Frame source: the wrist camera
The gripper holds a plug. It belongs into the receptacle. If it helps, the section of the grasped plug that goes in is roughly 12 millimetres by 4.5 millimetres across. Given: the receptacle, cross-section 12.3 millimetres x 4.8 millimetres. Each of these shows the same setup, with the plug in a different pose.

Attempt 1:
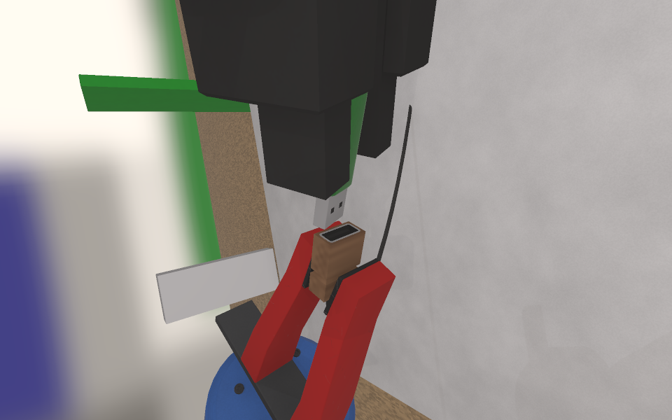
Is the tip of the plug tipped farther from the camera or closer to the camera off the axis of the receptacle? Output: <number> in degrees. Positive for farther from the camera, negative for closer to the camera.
2
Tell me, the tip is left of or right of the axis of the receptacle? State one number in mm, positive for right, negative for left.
-4.3
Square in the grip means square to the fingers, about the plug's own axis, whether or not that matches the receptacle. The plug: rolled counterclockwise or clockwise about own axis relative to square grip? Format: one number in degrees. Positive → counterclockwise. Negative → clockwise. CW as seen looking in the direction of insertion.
0
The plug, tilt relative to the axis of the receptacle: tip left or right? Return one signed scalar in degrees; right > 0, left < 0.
-2
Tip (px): (328, 220)
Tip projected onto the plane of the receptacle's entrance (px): (327, 225)
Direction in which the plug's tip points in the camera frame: [-0.14, 0.87, 0.47]
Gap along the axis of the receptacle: 2.0 mm

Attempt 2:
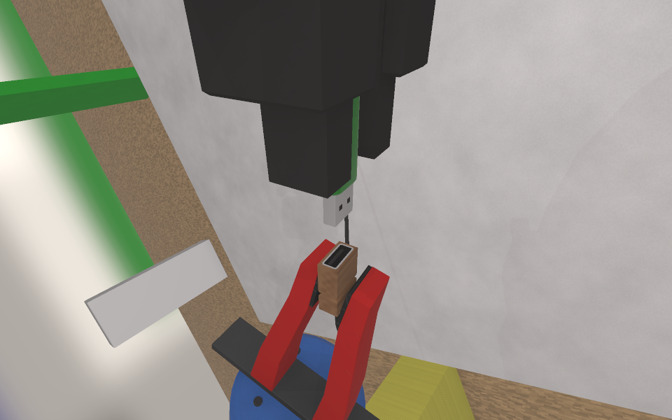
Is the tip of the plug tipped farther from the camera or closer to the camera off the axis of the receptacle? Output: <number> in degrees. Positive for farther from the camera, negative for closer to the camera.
0
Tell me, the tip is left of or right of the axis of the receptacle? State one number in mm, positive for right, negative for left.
0.0
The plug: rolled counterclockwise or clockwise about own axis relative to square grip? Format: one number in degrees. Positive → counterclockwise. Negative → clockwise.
0
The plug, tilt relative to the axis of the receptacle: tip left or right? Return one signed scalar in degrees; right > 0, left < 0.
0
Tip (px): (338, 216)
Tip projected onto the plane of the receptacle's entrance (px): (338, 255)
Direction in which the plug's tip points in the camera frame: [0.00, 0.85, 0.52]
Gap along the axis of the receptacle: 16.6 mm

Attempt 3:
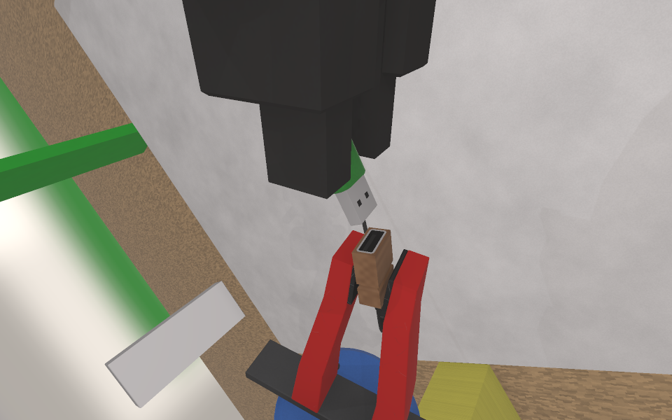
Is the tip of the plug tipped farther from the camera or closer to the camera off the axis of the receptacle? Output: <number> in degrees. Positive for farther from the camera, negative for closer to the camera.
-7
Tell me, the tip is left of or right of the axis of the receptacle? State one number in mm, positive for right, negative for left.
-1.4
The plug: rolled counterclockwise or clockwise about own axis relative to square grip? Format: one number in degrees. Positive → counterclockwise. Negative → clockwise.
-1
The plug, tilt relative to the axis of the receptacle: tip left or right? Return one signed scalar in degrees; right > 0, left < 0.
17
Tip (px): (364, 215)
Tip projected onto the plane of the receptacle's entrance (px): (367, 240)
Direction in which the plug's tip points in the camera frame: [0.42, 0.85, 0.31]
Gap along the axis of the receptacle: 9.5 mm

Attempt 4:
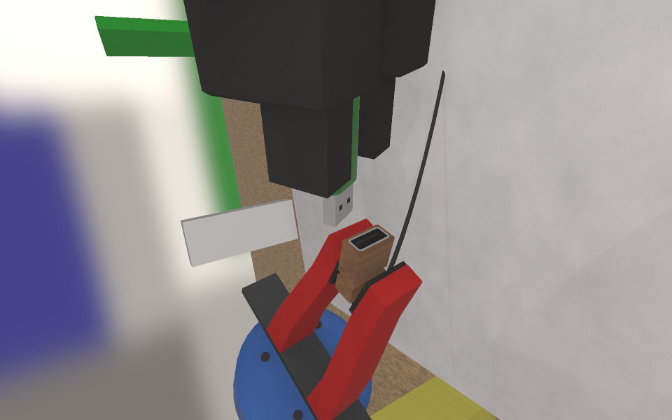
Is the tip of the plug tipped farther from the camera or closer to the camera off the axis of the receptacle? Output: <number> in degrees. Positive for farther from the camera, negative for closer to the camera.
-3
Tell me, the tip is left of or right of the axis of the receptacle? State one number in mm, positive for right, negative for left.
-11.0
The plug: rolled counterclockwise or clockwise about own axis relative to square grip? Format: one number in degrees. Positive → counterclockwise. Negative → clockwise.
0
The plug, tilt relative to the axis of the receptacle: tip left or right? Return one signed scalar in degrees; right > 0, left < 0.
7
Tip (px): (338, 216)
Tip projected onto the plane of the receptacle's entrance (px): (338, 220)
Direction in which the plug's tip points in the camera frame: [0.00, 0.85, 0.52]
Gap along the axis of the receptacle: 1.3 mm

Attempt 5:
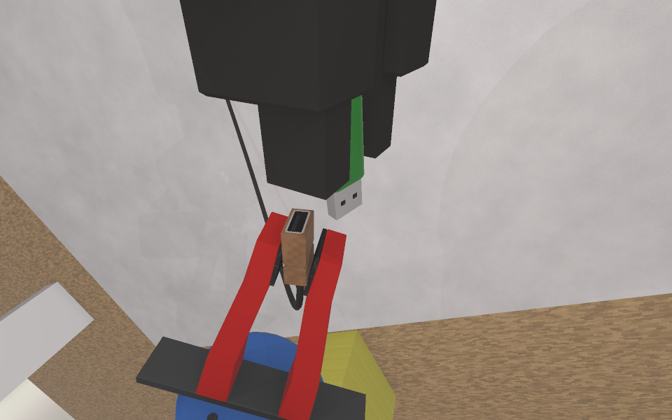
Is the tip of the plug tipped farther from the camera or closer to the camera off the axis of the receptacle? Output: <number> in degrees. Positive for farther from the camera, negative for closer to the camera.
7
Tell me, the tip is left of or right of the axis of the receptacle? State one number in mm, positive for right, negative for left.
16.0
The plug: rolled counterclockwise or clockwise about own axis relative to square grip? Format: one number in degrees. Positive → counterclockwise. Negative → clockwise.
-19
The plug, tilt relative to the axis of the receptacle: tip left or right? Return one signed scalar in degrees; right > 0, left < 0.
7
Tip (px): (345, 209)
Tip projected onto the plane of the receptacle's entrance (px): (345, 216)
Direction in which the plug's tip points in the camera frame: [0.08, 0.77, 0.63]
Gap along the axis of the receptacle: 2.9 mm

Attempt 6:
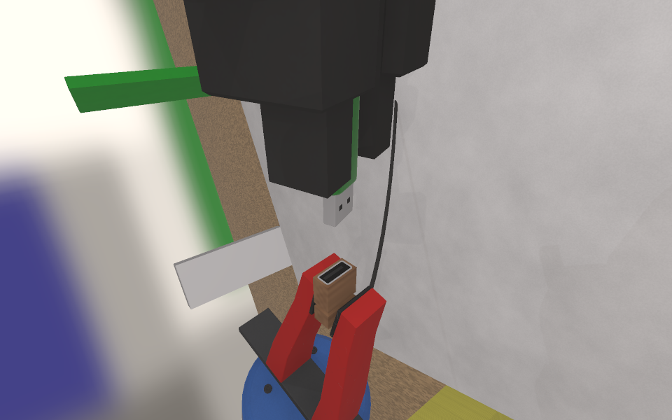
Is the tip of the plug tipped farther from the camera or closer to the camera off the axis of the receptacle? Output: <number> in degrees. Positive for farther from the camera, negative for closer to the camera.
0
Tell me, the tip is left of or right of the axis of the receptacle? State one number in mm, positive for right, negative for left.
1.1
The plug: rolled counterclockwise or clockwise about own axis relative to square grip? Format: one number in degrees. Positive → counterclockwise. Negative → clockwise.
0
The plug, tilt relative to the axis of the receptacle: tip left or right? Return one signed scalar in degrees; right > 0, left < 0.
0
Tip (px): (338, 216)
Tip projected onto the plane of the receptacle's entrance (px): (338, 274)
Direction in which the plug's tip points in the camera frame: [0.00, 0.85, 0.52]
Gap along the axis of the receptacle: 25.5 mm
